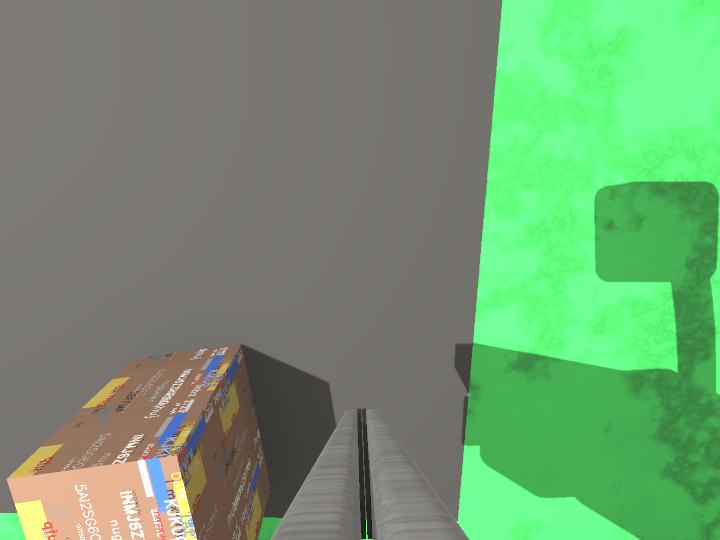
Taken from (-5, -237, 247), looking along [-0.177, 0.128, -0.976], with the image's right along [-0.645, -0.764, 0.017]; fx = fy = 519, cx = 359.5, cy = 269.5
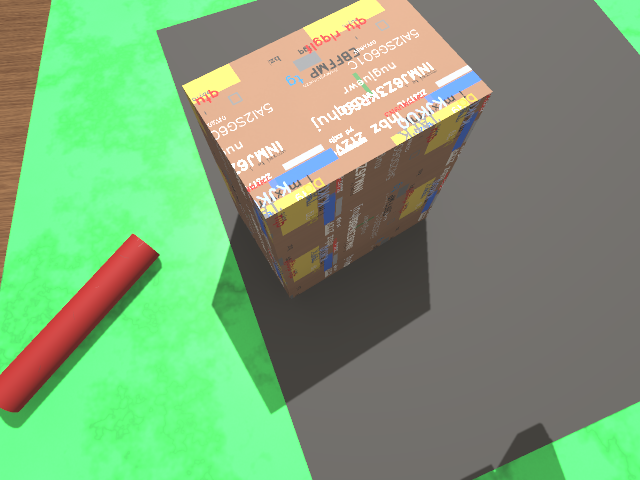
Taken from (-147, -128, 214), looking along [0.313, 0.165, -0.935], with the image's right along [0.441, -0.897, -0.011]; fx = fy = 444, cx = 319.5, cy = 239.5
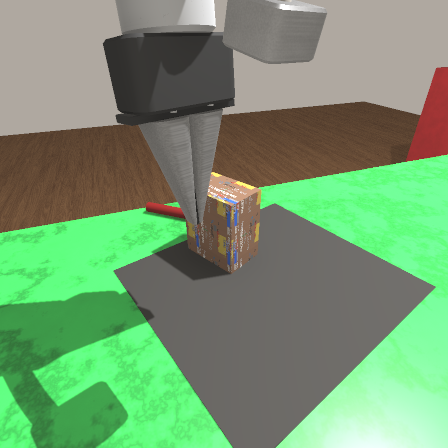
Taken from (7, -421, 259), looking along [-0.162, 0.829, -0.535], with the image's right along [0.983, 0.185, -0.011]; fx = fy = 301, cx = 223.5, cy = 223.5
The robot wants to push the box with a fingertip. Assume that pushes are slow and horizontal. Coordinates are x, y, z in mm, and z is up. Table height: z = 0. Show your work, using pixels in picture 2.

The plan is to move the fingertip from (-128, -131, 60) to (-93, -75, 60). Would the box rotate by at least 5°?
Center of mass: (333, 167)
Path: (357, 357) to (261, 206)
Looking along the push, its line passes 36 mm left of the center of mass.
Pushing on the left turns it clockwise.
Answer: Yes.
